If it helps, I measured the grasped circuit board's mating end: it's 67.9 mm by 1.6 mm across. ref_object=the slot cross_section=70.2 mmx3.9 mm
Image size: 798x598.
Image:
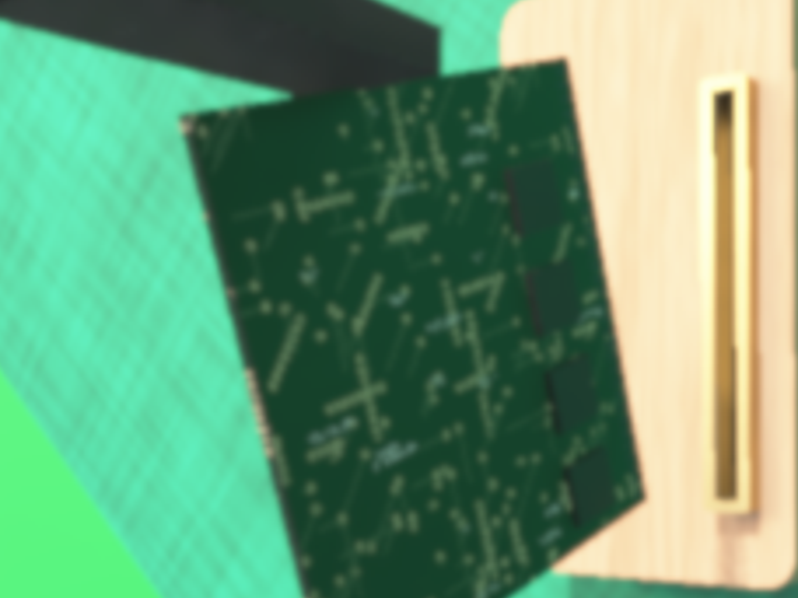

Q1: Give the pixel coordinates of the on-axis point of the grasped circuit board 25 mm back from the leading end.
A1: [506, 330]
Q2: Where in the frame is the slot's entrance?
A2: [724, 294]
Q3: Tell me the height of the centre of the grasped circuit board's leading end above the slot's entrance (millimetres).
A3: 34.9 mm
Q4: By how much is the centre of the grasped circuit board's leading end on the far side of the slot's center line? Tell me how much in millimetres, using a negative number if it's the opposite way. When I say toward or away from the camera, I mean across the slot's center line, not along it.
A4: 0.6
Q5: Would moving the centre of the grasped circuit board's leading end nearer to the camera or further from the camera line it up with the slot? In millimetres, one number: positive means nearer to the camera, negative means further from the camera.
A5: 0.6
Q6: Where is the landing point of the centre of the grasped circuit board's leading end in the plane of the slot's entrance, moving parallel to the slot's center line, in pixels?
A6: [720, 303]
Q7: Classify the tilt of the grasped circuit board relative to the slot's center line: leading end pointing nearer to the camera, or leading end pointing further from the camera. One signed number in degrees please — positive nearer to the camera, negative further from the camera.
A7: -3
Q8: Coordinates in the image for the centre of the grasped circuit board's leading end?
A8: [606, 287]
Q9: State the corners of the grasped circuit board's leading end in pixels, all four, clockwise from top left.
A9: [561, 66], [570, 64], [647, 492], [638, 491]
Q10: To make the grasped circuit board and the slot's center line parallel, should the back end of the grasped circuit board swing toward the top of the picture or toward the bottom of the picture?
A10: up
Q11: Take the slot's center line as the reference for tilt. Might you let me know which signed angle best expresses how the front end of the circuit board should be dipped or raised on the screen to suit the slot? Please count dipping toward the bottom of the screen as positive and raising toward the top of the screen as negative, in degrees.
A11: +17°
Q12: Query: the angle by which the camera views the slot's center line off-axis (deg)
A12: 29°
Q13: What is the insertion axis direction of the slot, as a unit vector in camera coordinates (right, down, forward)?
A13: [0.55, 0.00, 0.83]
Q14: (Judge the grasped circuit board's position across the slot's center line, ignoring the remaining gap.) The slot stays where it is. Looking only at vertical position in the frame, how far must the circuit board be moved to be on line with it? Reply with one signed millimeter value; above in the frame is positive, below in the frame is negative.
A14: +1.7 mm
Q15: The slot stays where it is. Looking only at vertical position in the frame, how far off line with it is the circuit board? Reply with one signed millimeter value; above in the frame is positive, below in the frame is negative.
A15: -1.7 mm
